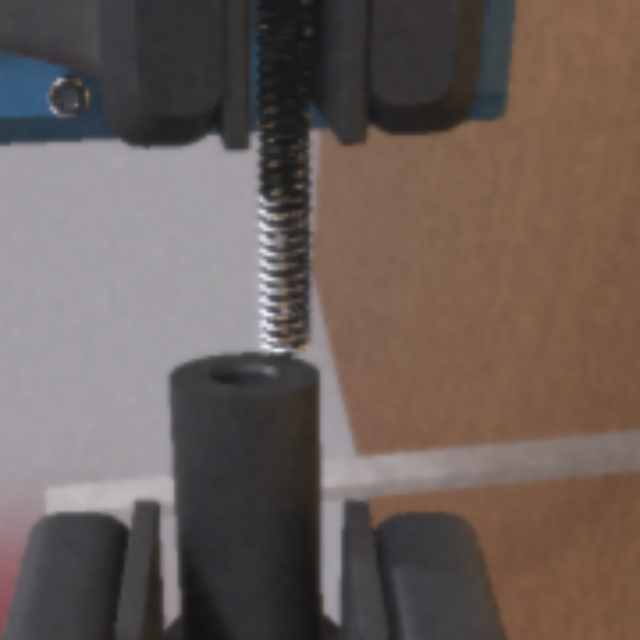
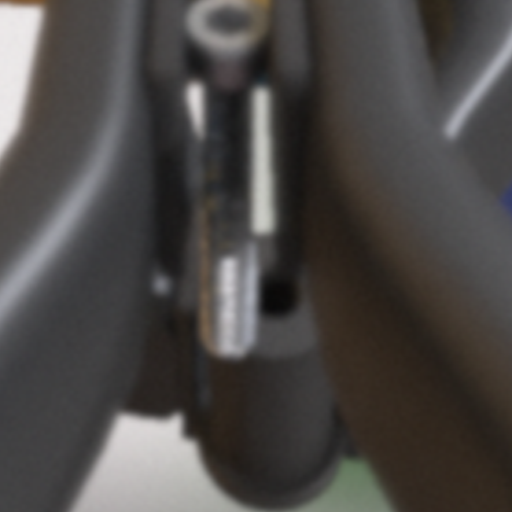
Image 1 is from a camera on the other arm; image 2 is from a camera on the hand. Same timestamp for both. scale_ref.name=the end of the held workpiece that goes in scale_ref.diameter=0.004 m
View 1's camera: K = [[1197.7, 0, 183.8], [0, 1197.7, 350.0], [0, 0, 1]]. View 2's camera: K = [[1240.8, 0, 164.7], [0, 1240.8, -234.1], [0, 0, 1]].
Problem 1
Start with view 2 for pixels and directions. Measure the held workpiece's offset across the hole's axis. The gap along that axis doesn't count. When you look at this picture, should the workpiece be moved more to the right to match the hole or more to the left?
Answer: right

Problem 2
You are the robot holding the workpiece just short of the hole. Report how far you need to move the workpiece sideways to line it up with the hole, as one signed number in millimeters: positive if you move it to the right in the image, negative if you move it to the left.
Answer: +3.6 mm

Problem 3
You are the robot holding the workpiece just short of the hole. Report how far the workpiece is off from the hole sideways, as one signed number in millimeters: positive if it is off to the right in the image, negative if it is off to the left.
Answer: -3.6 mm

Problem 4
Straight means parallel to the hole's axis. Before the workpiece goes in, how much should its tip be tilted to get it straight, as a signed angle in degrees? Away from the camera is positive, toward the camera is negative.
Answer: +7.6°

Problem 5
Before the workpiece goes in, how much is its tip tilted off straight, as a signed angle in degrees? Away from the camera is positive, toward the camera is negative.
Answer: -7.6°

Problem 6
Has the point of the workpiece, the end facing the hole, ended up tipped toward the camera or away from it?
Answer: Toward the camera

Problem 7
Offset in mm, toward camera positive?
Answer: 4.4 mm

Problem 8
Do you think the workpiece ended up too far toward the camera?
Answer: Yes
